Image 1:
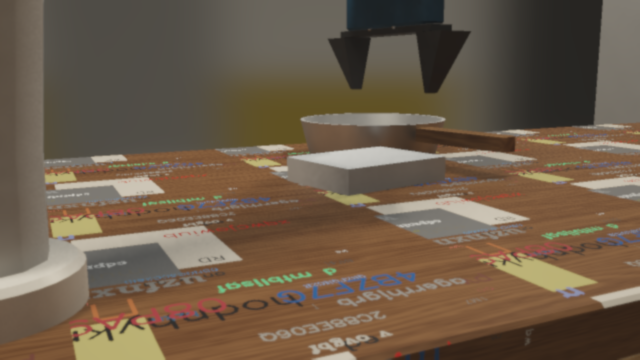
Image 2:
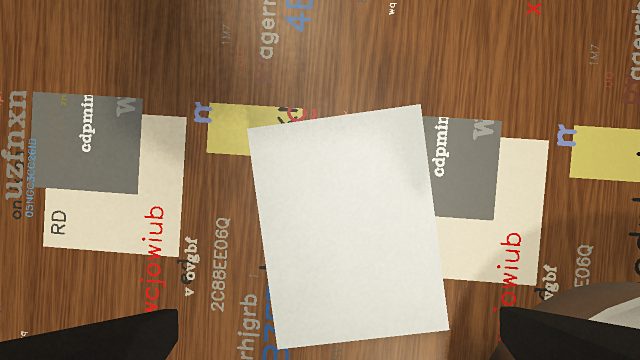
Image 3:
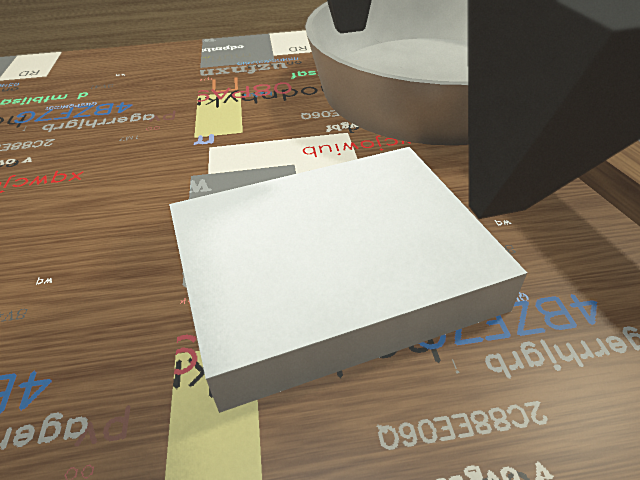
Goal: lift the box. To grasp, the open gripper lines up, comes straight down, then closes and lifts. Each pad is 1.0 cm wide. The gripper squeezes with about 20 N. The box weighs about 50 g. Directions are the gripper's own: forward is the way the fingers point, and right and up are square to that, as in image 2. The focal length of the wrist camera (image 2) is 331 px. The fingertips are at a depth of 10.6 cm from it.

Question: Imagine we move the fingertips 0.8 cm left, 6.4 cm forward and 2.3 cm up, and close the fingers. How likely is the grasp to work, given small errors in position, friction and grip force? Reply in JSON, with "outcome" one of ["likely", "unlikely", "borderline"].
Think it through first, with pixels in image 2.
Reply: Open fingertips: (218, 223) and (418, 220)
Their height above the table: 1.4 cm
Way in: a finger hits the box at (422, 213).
Answer: {"outcome": "unlikely"}

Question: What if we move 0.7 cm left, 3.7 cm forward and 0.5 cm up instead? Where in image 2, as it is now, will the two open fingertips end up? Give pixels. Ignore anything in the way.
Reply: (201, 274) and (439, 272)

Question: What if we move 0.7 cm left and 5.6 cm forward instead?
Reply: (216, 272) and (427, 269)
